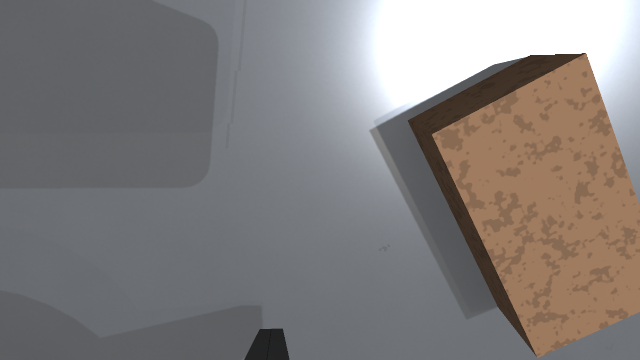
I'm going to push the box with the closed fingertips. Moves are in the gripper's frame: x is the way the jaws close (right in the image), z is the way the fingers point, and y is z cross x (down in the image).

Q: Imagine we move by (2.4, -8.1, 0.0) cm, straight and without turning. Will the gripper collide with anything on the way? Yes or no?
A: No
